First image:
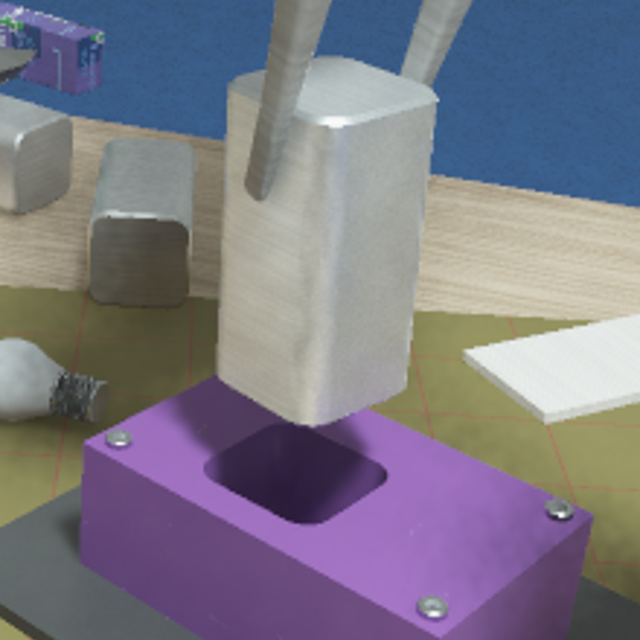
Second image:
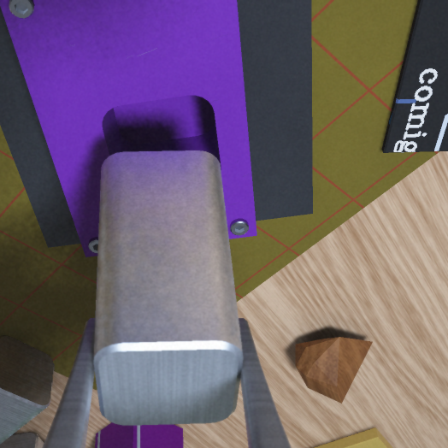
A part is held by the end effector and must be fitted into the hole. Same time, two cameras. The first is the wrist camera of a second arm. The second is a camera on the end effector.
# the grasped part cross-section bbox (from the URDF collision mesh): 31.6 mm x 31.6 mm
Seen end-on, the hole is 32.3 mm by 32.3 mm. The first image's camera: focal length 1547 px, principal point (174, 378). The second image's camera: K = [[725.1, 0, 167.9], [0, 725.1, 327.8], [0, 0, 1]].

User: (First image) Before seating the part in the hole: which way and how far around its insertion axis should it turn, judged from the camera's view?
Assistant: counterclockwise 9.0°

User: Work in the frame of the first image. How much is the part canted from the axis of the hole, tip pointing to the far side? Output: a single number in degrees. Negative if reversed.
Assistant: -0.5

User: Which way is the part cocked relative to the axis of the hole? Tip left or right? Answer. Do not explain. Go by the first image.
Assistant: Right

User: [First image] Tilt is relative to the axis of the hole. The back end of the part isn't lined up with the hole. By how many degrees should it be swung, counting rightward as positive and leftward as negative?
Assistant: +1.9°

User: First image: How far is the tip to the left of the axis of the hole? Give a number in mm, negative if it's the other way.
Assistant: -0.9

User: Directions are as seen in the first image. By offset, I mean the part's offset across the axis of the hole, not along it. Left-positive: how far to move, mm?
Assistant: 0.9 mm
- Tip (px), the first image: (310, 382)
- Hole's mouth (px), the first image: (295, 471)
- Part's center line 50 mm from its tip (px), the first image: (327, 155)
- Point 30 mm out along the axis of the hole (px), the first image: (309, 349)
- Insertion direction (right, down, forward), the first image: [-0.05, 0.87, 0.49]
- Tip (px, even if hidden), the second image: (161, 195)
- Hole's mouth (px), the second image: (163, 148)
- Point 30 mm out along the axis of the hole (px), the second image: (164, 215)
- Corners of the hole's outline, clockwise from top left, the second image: (97, 108), (211, 91), (223, 183), (120, 197)
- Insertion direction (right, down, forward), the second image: [-0.02, -0.76, 0.65]
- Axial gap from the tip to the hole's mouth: 22.0 mm
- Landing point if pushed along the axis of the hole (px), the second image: (160, 147)
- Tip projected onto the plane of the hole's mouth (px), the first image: (300, 471)
